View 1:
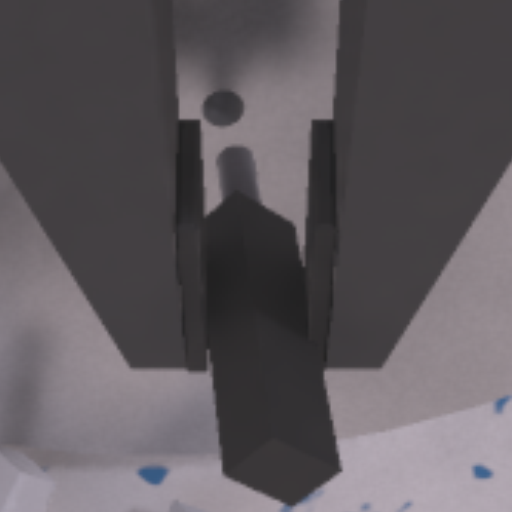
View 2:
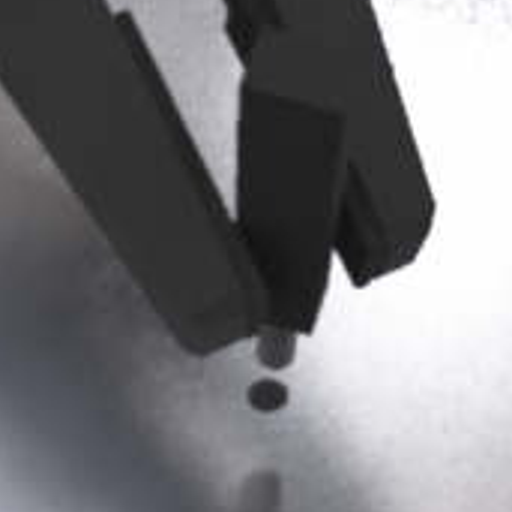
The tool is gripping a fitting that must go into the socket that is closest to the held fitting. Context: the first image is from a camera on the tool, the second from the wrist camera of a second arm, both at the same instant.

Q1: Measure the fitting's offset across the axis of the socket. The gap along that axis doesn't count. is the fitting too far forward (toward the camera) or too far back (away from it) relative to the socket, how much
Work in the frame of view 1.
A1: too far back, 1.3 mm
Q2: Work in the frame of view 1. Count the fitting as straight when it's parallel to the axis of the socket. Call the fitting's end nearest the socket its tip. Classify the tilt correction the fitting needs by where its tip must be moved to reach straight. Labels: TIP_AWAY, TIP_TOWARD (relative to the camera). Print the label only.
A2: TIP_AWAY
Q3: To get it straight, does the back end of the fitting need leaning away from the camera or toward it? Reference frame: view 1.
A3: Toward the camera
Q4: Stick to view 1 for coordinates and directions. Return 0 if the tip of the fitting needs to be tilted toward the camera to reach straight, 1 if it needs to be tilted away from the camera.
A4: 1
